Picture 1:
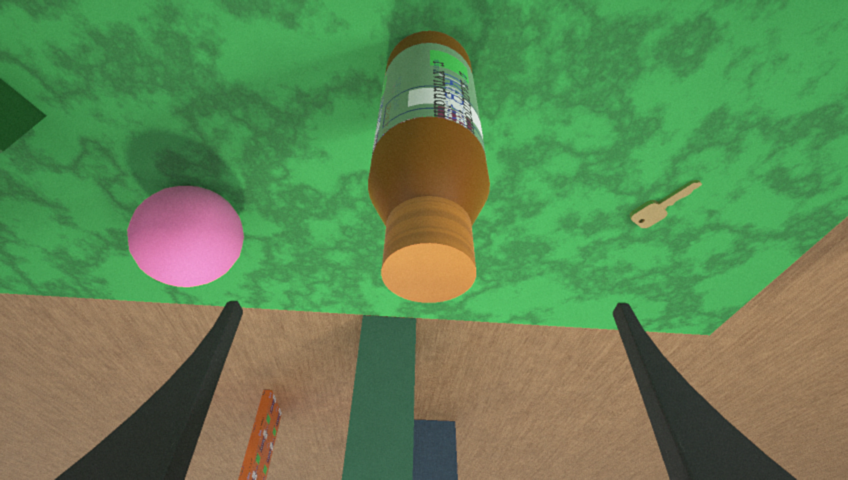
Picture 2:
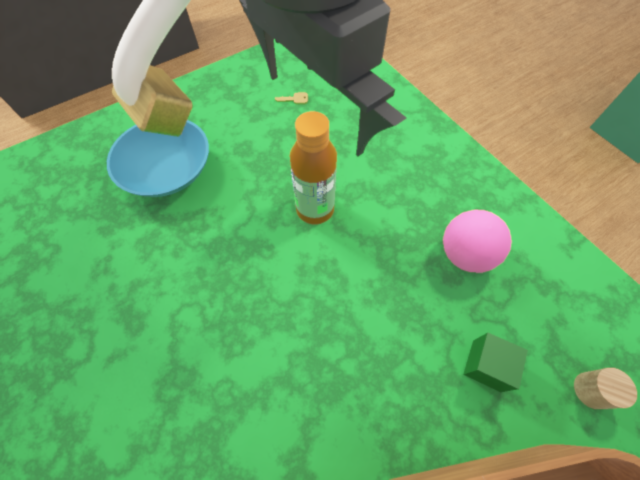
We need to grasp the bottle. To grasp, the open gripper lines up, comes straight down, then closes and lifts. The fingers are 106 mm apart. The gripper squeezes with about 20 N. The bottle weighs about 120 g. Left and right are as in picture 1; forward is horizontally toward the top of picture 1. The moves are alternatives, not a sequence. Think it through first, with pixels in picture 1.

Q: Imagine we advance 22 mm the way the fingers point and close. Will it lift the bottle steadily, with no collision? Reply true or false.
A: Open fingertips: (262, 248) and (593, 249)
Their height above the table: 118 mm
Way in: clear.
The fingers overlap it by 12 mm from their tips.
Width at the pads: 27 mm
Once gripped, the pads press on it head-on.
Weight: about 120 g
Center of mass: (428, 137), 2 mm horizontally from the middle of where it's gripped
The pads can hold that.
Answer: true

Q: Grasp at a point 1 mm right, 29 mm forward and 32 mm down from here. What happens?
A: Open fingertips: (248, 155) and (619, 156)
Their height above the table: 108 mm
Way in: clear.
Between the pads: nothing. They close 10 mm to the side of it.
Answer: The fingers miss it, and close on air.

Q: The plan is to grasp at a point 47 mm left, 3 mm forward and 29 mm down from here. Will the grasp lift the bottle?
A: Open fingertips: (121, 224) and (445, 225)
Their height above the table: 111 mm
Way in: a finger hits the bottle at (447, 274).
Answer: No
